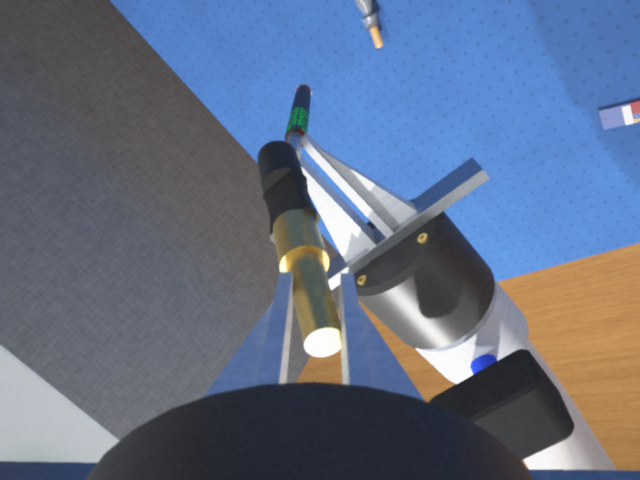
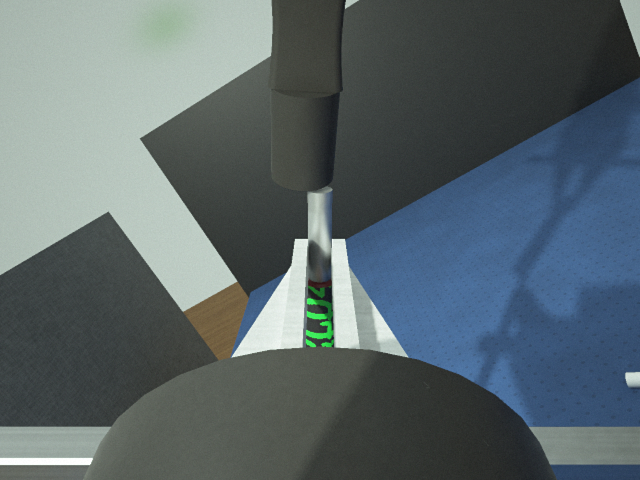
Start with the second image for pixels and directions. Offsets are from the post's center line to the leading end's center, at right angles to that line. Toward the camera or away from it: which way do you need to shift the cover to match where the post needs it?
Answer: Toward

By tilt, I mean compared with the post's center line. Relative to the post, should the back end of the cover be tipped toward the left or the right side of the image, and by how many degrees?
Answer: Toward the left side, 3 degrees

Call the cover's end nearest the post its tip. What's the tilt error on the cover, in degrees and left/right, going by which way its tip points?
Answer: 3° left

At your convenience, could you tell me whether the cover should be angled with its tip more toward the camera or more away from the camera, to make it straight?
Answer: Toward

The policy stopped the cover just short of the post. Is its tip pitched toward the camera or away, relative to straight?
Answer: Its tip is pitched away from the camera.

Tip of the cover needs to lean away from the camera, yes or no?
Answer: No

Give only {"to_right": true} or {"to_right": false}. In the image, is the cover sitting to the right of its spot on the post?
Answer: {"to_right": false}

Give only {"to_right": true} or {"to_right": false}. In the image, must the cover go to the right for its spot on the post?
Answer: {"to_right": true}
